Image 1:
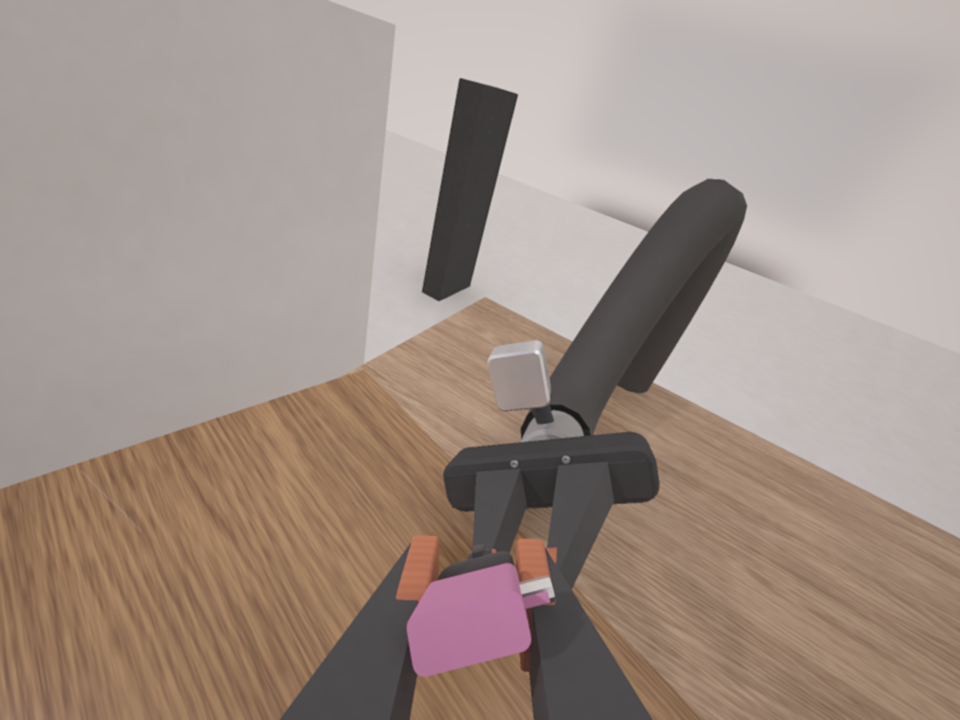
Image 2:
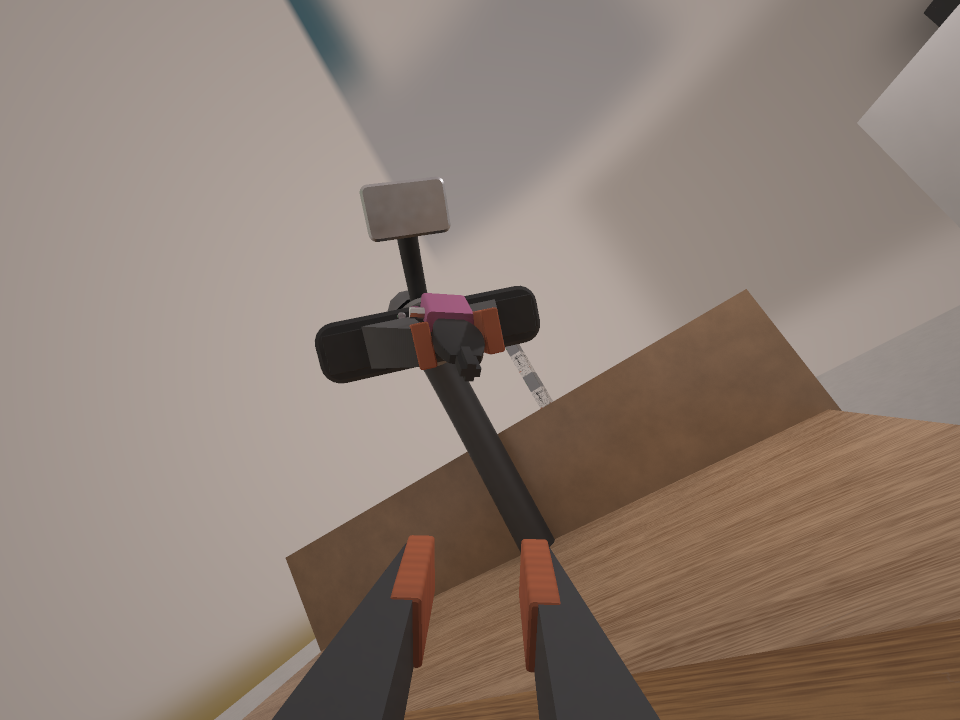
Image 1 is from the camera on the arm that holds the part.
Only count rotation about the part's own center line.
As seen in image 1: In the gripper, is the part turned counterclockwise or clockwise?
Counterclockwise

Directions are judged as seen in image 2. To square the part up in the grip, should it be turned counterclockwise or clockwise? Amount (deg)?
Counterclockwise, 15°

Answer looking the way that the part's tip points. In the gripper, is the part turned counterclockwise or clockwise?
Counterclockwise

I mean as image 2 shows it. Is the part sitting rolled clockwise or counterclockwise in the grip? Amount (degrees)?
Clockwise, 15°
